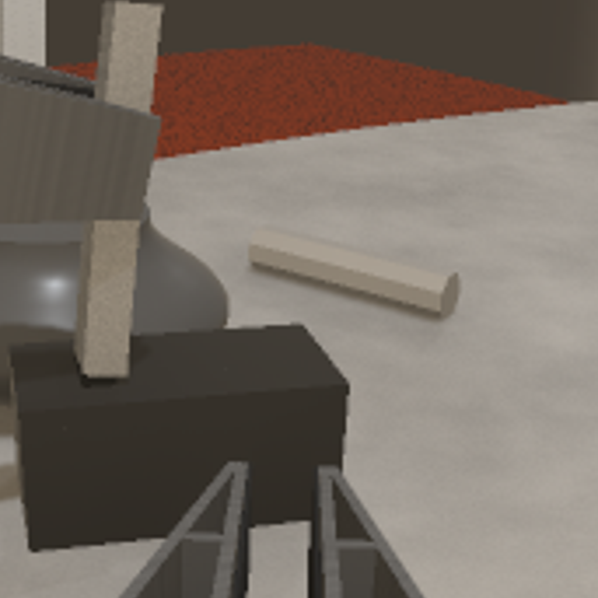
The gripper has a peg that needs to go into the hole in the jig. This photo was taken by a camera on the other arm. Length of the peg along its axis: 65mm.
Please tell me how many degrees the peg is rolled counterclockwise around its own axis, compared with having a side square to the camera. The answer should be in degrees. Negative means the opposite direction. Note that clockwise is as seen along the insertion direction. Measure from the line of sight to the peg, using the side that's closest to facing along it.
9
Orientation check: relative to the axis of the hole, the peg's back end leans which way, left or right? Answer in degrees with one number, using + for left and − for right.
-5
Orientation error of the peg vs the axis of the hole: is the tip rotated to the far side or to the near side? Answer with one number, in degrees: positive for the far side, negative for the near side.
-7
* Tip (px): (99, 362)
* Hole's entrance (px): (99, 368)
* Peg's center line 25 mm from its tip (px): (109, 229)
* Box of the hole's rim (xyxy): [72, 349, 128, 388]
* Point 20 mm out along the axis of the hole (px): (98, 266)
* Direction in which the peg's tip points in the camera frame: [-0.13, 0.94, 0.33]
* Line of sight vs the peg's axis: 72°
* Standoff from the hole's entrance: 1 mm
